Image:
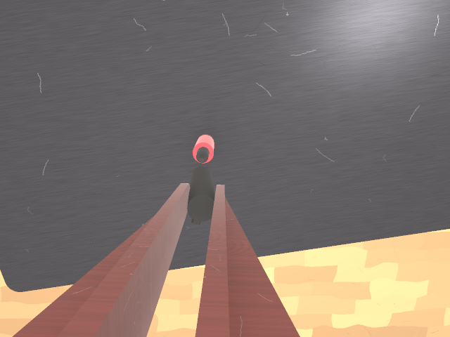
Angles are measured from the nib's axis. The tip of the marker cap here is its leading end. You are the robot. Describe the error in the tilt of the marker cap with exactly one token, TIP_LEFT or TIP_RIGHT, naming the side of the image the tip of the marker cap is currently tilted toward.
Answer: TIP_LEFT
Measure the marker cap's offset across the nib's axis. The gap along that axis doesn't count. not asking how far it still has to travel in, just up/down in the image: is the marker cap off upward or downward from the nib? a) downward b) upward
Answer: a
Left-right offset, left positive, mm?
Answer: -1.1 mm
